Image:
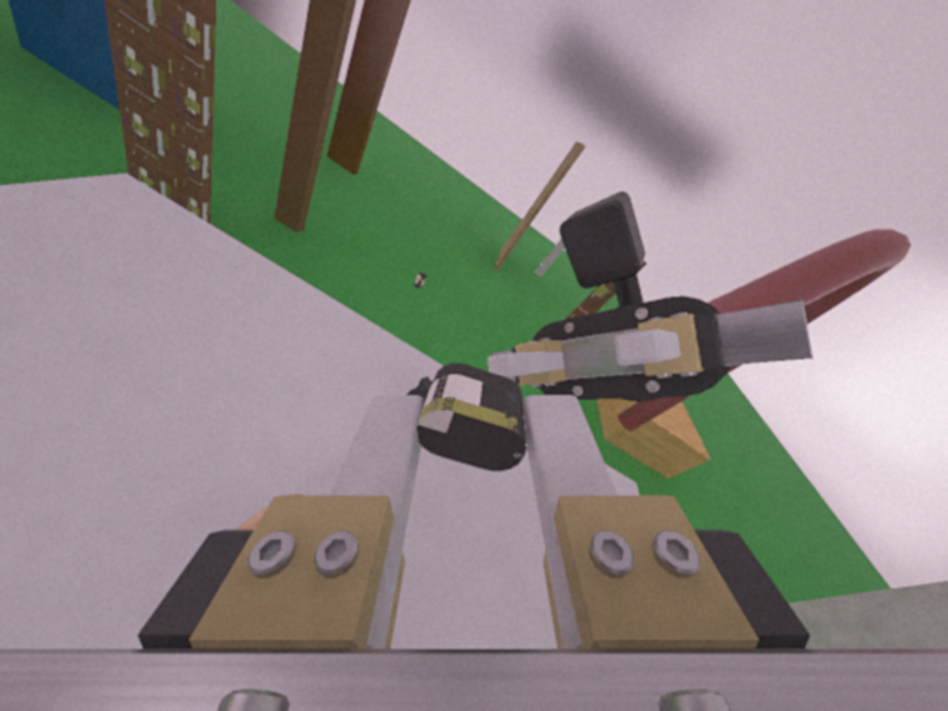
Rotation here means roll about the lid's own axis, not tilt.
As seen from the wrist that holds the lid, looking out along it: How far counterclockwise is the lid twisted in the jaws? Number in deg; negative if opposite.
-18
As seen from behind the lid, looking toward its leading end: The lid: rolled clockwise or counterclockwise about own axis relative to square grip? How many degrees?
Clockwise, 18 degrees
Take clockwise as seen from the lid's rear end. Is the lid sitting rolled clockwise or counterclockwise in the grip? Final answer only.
Clockwise
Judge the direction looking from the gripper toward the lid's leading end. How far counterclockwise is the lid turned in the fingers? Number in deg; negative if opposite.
-18
